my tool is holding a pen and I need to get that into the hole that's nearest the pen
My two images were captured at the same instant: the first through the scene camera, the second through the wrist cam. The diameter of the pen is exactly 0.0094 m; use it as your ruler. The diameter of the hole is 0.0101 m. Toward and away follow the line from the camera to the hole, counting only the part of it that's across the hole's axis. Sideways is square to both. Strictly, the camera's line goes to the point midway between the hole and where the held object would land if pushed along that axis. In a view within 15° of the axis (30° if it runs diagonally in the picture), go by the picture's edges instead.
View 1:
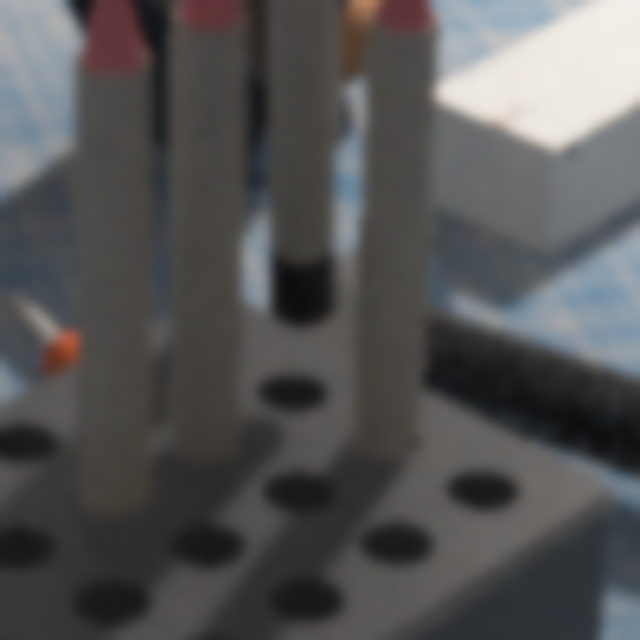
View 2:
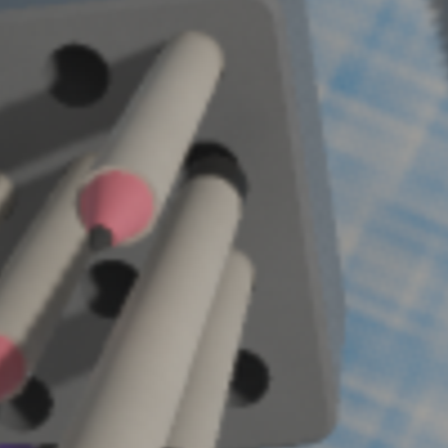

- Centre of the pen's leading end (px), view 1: (301, 314)
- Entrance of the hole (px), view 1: (292, 392)
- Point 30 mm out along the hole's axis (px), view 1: (297, 205)
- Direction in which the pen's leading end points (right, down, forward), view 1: [-0.05, 0.87, 0.49]
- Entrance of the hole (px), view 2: (207, 171)
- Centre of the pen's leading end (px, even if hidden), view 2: (216, 184)
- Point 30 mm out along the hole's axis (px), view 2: (181, 240)
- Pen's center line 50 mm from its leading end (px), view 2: (165, 314)
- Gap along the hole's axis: 11 mm
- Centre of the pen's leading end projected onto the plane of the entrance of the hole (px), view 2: (224, 161)
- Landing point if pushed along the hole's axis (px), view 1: (299, 381)
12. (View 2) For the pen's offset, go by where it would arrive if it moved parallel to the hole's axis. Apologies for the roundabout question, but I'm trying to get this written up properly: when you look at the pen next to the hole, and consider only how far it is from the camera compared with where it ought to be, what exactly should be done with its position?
Move it farther from the camera
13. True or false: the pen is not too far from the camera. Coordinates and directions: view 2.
True
